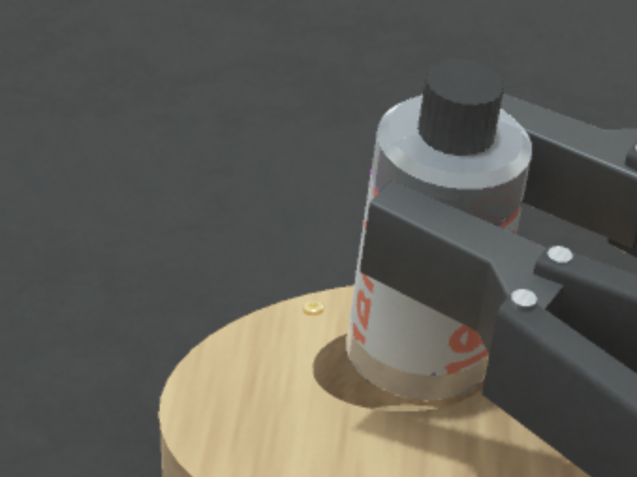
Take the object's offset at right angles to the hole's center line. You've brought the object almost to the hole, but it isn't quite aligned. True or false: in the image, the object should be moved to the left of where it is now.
True
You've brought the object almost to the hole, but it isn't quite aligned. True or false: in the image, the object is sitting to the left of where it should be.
False
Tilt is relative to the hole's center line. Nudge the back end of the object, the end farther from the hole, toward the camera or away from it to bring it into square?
Away from it
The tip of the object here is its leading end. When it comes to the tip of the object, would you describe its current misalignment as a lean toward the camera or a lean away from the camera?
Away
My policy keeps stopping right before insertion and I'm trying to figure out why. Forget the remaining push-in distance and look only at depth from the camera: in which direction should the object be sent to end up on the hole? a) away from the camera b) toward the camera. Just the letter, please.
a
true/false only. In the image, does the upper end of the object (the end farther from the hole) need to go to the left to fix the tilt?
true
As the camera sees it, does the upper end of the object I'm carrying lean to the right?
Yes
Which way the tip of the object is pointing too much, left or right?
It points too much to the left.
